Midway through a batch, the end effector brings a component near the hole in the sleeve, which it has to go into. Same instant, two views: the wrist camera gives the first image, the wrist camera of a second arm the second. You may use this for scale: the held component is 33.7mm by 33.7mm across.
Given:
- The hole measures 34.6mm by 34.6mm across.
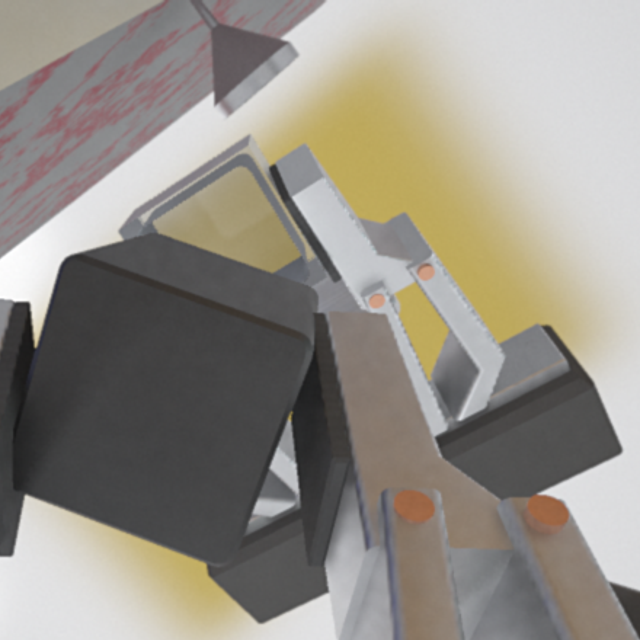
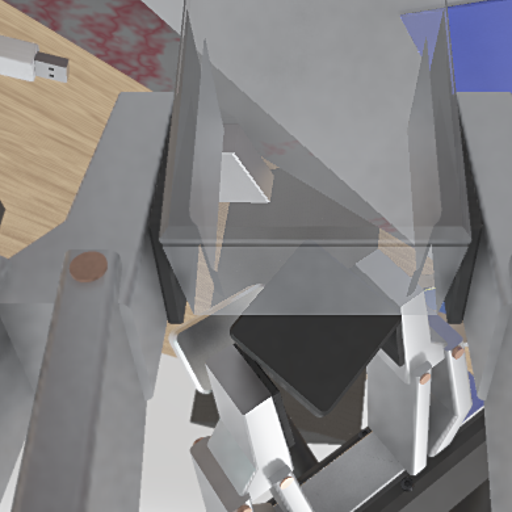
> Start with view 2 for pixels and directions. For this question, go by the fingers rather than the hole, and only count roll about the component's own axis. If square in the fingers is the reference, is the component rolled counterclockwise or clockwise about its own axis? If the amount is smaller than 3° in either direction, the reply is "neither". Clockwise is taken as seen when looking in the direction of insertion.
clockwise
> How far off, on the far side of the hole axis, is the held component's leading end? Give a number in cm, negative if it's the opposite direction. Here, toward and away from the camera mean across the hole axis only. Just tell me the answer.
0.0
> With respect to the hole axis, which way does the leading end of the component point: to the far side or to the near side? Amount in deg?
9° to the near side
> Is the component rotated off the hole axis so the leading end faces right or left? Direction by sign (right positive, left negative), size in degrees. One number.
+1
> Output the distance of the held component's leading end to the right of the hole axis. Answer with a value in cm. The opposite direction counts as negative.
0.0
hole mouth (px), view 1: [223, 255]
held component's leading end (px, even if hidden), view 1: [204, 345]
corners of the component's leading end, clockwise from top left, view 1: [149, 233], [317, 293], [257, 453], [99, 395]
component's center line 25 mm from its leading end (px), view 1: [181, 374]
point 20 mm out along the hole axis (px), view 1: [219, 274]
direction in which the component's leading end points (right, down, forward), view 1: [0.16, -0.24, 0.96]
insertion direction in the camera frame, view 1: [0.08, -0.38, 0.92]
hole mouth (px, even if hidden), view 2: [315, 204]
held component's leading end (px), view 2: [316, 323]
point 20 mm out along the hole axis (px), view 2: [315, 247]
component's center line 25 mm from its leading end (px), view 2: [314, 334]
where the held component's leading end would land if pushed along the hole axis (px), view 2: [316, 205]
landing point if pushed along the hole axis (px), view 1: [222, 255]
